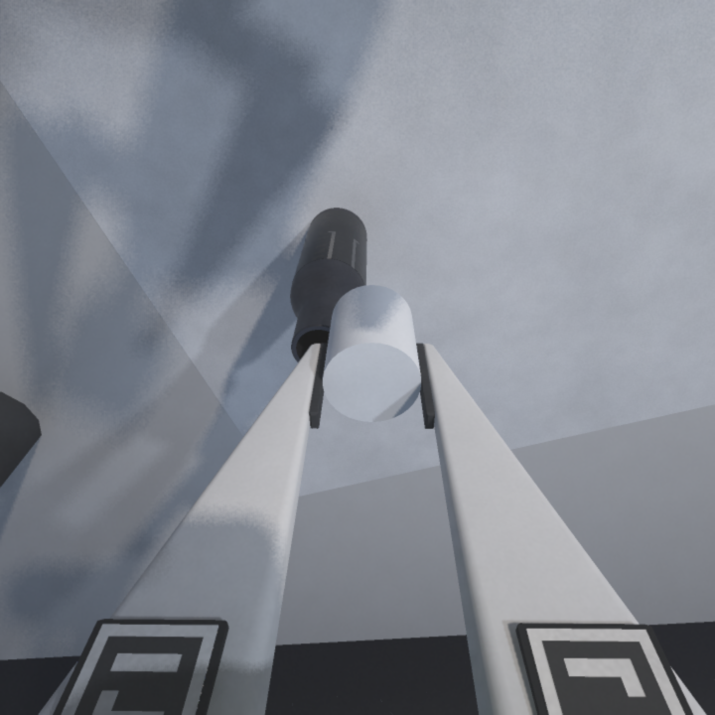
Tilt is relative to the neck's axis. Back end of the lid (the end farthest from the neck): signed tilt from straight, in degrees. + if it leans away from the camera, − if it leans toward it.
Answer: -2°
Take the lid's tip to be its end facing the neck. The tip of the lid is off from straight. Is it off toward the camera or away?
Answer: away
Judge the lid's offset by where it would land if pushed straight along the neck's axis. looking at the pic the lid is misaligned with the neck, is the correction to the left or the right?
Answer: to the left
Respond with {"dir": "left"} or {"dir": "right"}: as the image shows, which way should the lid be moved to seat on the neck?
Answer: {"dir": "left"}
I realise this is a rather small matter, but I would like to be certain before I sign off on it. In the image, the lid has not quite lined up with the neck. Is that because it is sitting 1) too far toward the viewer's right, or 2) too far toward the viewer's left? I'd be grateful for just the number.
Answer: 1
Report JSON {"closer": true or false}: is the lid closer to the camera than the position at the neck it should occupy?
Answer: {"closer": true}
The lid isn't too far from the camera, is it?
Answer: No, it isn't.
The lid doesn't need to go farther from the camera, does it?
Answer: Yes, it does.
